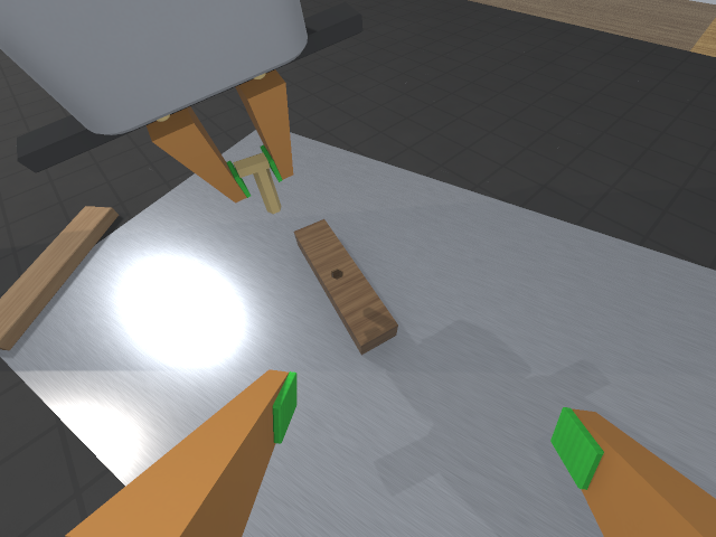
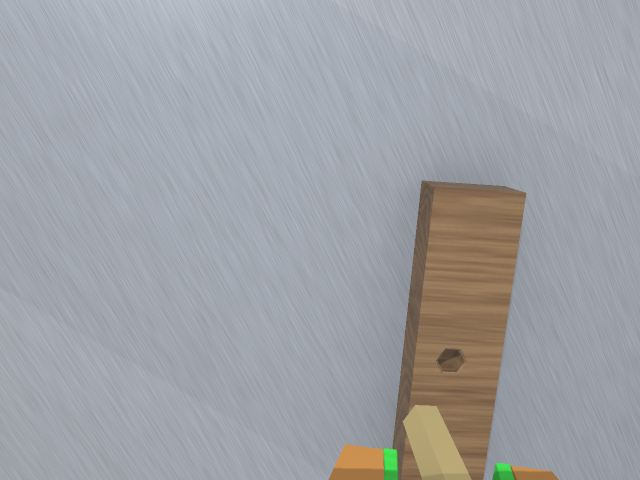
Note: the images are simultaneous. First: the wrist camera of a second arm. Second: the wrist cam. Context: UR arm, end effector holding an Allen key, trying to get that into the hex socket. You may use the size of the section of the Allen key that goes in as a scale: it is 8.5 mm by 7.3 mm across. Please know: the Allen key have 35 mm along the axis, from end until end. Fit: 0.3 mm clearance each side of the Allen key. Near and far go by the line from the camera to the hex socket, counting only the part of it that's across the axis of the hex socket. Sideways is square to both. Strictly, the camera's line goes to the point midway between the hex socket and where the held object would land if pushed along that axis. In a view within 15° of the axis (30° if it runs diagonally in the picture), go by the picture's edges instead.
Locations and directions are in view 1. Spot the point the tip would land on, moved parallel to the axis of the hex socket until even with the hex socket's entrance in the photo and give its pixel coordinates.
(297, 272)
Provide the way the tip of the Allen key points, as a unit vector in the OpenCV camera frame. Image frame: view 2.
[-0.04, -0.21, 0.98]
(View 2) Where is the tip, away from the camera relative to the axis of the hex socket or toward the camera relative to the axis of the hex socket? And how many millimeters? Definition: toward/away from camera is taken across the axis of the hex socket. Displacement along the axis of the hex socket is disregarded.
toward, 27.5 mm
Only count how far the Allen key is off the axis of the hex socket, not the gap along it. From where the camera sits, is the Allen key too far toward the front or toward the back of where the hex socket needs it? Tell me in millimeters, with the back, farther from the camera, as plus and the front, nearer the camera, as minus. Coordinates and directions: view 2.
-27.5 mm
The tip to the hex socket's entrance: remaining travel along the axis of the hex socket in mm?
64.2 mm
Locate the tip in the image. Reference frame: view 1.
(274, 209)
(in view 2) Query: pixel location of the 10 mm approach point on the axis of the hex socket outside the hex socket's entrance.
(460, 376)
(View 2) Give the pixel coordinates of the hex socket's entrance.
(451, 361)
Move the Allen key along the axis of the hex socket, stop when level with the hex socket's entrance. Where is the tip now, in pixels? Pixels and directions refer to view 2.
(378, 310)
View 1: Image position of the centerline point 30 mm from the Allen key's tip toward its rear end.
(258, 164)
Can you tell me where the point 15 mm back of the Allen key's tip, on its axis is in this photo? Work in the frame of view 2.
(442, 468)
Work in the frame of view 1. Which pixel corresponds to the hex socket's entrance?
(337, 273)
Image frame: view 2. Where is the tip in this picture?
(423, 421)
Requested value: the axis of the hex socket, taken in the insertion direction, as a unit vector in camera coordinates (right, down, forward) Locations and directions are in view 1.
[0.03, 0.57, 0.82]
